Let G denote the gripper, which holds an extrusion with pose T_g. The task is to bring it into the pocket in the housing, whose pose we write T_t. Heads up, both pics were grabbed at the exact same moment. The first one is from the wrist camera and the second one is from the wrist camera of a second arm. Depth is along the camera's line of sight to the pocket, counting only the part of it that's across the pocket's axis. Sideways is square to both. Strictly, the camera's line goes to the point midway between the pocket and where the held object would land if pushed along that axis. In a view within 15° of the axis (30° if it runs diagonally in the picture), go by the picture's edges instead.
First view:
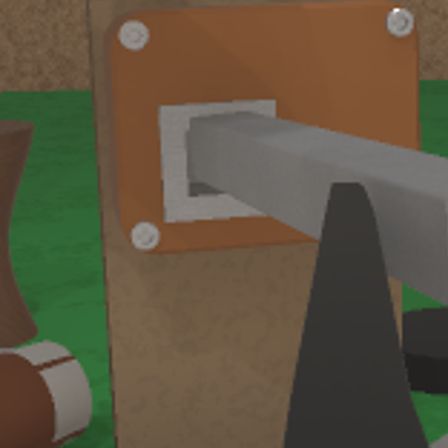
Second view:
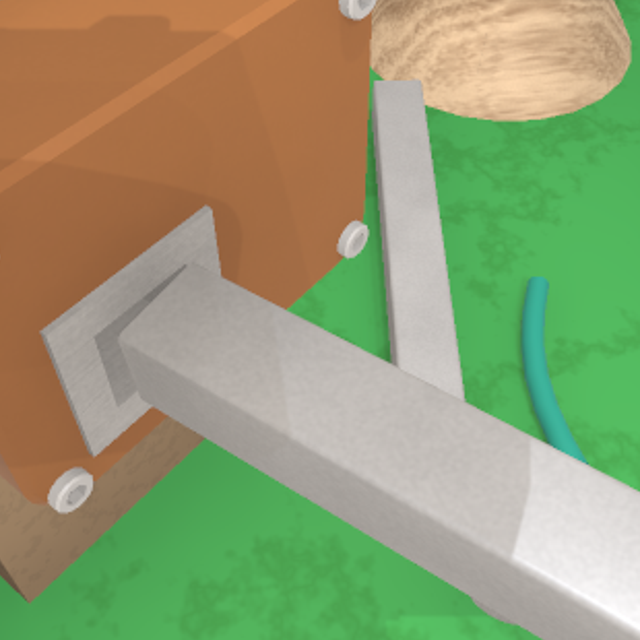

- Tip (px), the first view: (222, 145)
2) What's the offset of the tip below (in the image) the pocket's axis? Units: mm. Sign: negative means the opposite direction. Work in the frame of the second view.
-1.8
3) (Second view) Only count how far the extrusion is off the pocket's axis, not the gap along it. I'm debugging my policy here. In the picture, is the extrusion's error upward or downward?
Upward
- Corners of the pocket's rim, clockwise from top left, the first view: (184, 129), (252, 125), (255, 191), (188, 196)
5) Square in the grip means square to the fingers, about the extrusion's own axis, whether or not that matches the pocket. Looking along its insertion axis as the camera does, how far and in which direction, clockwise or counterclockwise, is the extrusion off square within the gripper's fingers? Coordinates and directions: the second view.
It's 5° counterclockwise off square in the fingers.
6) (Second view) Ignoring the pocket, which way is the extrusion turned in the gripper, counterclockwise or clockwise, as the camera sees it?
It's turned counterclockwise in the gripper.
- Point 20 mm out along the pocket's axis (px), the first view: (235, 173)
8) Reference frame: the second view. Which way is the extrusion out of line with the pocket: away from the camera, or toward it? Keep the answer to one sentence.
It is out of line toward the camera.
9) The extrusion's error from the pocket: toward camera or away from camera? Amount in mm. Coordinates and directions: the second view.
Toward camera, 4.0 mm.
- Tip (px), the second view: (167, 332)
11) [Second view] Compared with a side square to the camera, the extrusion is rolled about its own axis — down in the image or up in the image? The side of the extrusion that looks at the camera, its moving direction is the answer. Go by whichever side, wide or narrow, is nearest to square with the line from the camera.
Up
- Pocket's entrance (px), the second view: (151, 337)
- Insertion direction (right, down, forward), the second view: [-0.78, -0.50, 0.38]
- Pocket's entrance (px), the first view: (220, 161)
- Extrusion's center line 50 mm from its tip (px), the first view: (288, 168)
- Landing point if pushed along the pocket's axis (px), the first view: (219, 142)
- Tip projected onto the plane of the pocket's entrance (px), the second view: (146, 316)
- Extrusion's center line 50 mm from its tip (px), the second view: (502, 518)
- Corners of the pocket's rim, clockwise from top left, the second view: (93, 336), (186, 263), (199, 337), (117, 408)
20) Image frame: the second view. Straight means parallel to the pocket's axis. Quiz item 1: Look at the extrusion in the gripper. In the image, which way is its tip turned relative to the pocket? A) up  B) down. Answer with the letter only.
B
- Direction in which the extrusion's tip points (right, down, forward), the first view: [-0.28, -0.13, 0.95]
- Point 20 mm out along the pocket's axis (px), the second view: (257, 413)
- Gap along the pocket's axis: 4.2 mm
